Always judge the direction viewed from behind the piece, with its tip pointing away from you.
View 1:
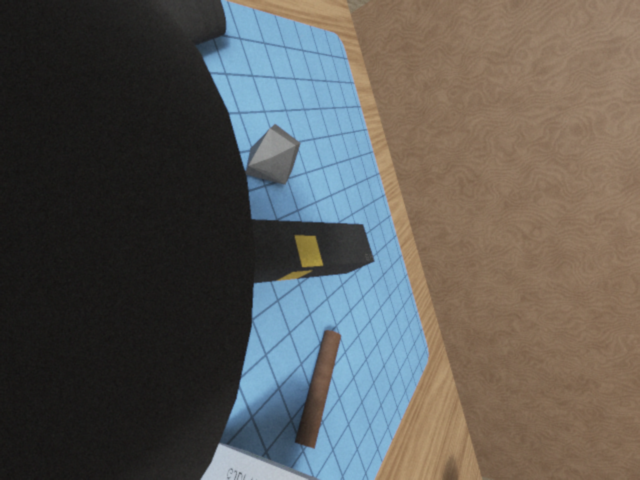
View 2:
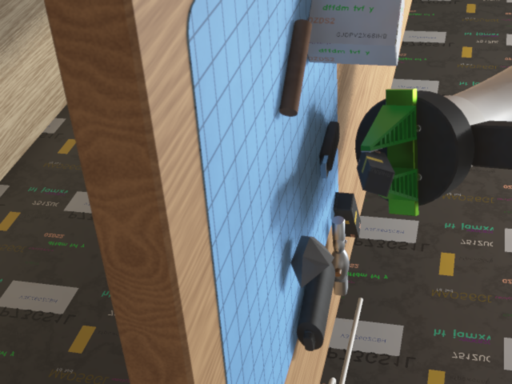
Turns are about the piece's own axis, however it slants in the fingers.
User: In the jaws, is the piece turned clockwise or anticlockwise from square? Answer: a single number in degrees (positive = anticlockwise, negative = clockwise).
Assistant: 19
